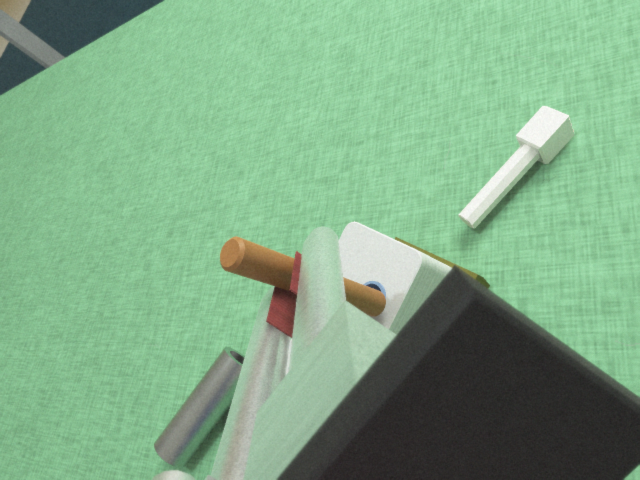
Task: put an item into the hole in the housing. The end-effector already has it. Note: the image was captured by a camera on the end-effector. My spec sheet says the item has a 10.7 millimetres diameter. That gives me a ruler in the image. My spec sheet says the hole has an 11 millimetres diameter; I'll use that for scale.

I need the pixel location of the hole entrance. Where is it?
(370, 296)

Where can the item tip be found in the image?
(376, 303)

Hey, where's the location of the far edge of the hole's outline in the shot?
(360, 293)

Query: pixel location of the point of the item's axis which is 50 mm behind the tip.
(292, 274)

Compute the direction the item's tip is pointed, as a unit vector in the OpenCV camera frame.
[0.64, 0.27, 0.72]

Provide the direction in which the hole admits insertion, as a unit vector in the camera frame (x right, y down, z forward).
[0.64, 0.26, 0.72]

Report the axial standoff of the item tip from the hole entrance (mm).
1.5 mm

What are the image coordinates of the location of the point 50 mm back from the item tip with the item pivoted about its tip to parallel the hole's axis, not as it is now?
(291, 276)

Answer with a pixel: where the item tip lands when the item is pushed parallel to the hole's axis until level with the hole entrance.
(378, 304)

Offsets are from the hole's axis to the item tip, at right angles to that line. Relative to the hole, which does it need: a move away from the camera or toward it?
away

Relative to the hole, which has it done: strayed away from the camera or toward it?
toward
